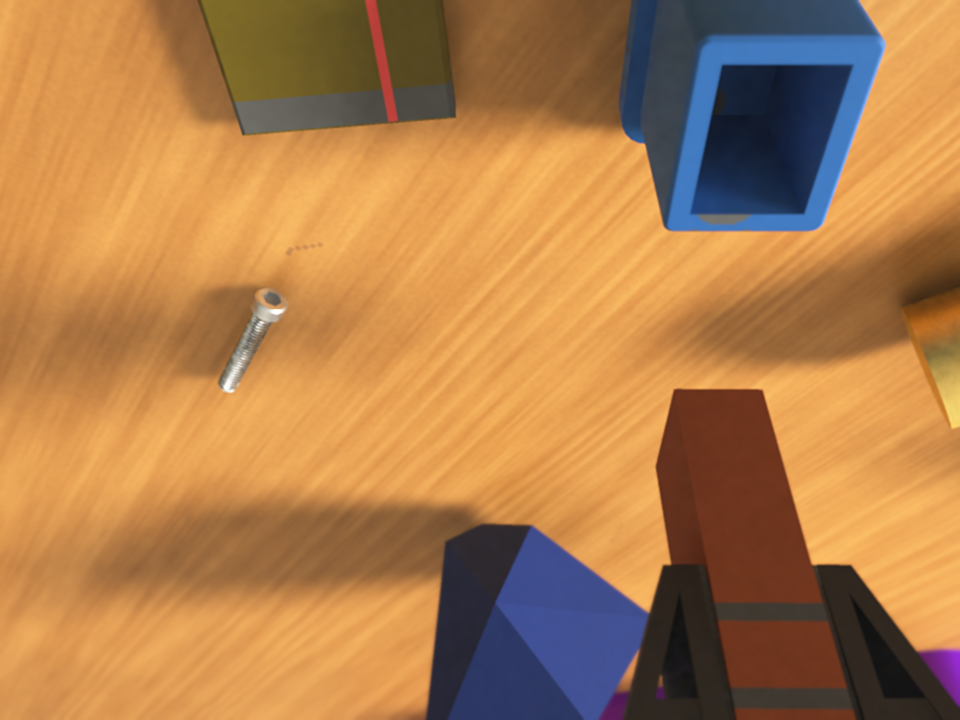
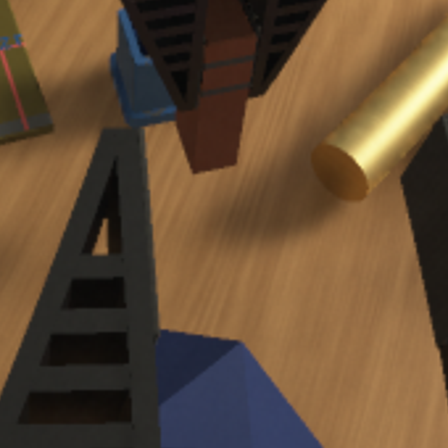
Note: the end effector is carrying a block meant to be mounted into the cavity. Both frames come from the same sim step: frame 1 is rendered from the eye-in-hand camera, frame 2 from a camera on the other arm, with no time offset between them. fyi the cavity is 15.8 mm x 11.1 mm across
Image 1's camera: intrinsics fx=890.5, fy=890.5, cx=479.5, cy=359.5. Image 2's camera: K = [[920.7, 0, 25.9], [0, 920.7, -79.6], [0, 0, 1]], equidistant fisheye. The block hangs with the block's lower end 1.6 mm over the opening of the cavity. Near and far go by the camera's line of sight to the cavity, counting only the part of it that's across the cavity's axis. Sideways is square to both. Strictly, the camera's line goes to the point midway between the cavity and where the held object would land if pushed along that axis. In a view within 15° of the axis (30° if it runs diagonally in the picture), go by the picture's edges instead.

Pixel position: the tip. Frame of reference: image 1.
[705, 427]
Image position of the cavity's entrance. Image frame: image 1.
[765, 144]
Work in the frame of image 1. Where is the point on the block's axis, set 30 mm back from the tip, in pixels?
[756, 664]
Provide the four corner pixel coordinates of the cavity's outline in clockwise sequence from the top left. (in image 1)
[721, 64], [853, 64], [804, 214], [689, 214]
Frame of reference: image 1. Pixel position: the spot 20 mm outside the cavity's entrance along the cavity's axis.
[824, 294]
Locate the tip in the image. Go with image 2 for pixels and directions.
[204, 145]
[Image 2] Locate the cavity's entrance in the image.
[155, 31]
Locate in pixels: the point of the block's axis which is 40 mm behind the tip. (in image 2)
[219, 22]
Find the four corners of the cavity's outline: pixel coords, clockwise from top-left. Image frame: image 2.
[126, 13], [168, 6], [184, 49], [141, 57]
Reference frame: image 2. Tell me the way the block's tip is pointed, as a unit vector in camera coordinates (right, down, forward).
[0.07, 0.77, 0.63]
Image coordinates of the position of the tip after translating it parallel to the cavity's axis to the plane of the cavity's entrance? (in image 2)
[204, 149]
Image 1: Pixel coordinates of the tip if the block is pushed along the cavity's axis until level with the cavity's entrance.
[703, 416]
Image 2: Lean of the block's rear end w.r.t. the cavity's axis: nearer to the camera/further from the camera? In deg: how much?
0 degrees
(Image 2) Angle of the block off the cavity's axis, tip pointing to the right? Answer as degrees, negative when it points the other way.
0
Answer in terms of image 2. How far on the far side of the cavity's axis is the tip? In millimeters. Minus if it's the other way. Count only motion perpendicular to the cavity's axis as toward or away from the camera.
-36
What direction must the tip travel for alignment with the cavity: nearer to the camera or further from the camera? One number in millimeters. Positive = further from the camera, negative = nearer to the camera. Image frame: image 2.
36
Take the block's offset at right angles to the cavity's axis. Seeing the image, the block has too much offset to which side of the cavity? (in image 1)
The left
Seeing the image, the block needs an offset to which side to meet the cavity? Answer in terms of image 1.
The right
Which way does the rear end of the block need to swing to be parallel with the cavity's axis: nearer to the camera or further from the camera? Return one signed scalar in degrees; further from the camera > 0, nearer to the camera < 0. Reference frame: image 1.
0
